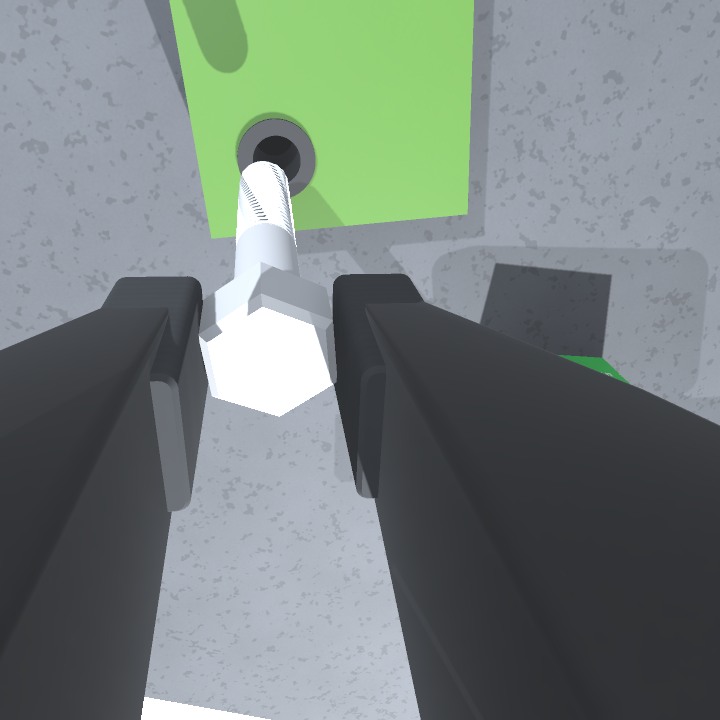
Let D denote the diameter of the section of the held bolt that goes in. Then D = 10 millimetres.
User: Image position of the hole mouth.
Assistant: (276, 160)
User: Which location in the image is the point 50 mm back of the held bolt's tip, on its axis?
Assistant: (268, 304)
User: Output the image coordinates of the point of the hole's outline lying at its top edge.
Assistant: (275, 135)
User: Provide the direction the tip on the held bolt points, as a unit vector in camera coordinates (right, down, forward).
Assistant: [-0.14, -0.57, 0.81]
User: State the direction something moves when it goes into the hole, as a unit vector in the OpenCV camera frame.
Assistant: [-0.14, -0.47, 0.87]
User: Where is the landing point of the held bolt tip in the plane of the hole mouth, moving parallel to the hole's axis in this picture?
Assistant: (263, 167)
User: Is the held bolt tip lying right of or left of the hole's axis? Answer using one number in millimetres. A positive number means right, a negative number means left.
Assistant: -3.2
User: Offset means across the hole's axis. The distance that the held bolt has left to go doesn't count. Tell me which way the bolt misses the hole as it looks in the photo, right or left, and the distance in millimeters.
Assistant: Left, 3.2 millimeters
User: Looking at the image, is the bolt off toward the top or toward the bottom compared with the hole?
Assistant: It's off toward the bottom of the image.
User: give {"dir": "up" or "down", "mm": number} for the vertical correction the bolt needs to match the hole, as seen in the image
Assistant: {"dir": "up", "mm": 1.4}
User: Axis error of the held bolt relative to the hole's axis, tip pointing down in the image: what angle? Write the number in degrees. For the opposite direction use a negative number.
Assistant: -7
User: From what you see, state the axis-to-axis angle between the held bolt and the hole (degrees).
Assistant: 7 deg
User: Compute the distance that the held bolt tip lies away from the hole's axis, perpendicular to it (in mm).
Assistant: 3.5 mm
